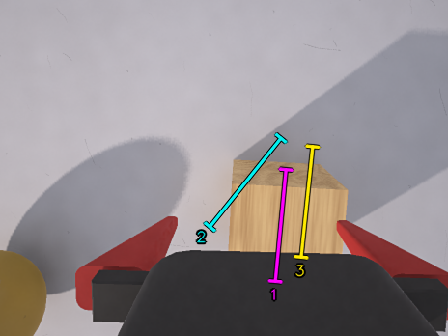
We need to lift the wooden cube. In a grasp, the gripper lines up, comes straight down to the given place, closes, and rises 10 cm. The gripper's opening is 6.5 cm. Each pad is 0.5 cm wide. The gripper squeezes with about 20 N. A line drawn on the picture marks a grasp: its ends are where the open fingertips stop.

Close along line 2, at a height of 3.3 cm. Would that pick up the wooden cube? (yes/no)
no
